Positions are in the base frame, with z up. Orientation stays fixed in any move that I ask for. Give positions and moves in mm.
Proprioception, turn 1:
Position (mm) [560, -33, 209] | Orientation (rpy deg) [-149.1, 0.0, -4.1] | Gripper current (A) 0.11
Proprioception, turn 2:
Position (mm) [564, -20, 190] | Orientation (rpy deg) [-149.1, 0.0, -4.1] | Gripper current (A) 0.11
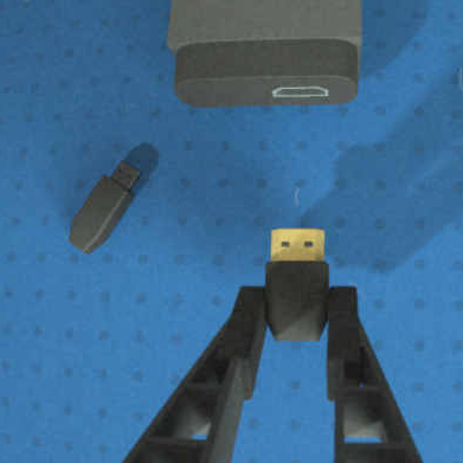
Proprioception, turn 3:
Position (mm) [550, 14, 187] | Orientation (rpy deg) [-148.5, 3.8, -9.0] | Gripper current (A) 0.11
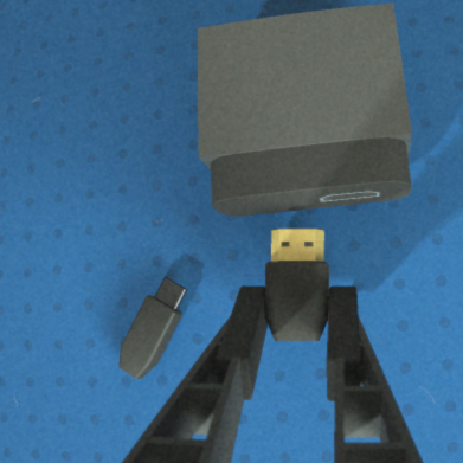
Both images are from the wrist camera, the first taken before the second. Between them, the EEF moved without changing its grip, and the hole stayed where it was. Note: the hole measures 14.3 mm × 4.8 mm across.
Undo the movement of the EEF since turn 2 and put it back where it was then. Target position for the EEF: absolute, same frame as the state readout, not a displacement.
[564, -20, 190]
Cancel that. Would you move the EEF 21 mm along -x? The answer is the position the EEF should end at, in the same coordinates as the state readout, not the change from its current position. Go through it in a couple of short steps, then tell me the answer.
Now at [550, 14, 187]
Move by [-21, 0, 0]
x: 550 - 21 = 529
y: 14 + 0 = 14
z: 187 + 0 = 187
So: [529, 14, 187]
